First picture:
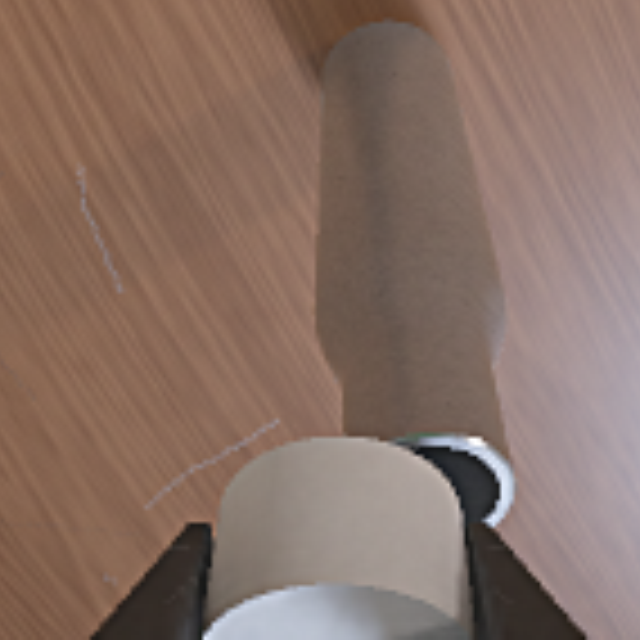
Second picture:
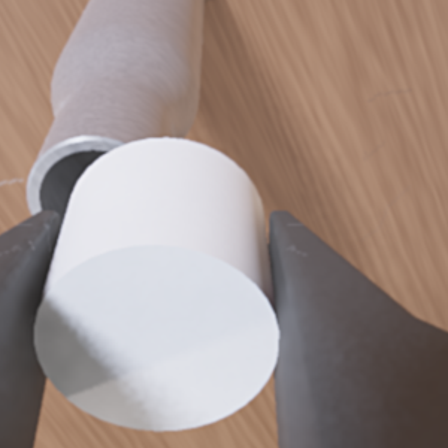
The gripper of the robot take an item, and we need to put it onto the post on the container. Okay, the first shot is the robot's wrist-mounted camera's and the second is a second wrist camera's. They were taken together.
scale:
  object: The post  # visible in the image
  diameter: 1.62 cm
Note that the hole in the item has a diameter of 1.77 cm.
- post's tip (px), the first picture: [429, 496]
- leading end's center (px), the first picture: [339, 521]
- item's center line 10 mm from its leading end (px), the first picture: [338, 593]
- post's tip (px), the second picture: [96, 201]
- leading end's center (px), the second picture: [166, 224]
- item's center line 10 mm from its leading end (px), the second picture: [162, 279]
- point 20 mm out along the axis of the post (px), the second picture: [67, 308]
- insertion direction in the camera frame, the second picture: [0.00, -0.50, 0.86]
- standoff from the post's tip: 4 mm
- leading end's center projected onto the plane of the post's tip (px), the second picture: [168, 206]
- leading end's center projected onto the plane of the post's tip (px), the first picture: [339, 493]

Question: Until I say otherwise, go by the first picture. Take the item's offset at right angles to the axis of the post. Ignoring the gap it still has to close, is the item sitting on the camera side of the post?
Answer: Yes

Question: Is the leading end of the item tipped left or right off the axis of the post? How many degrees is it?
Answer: right, 1°
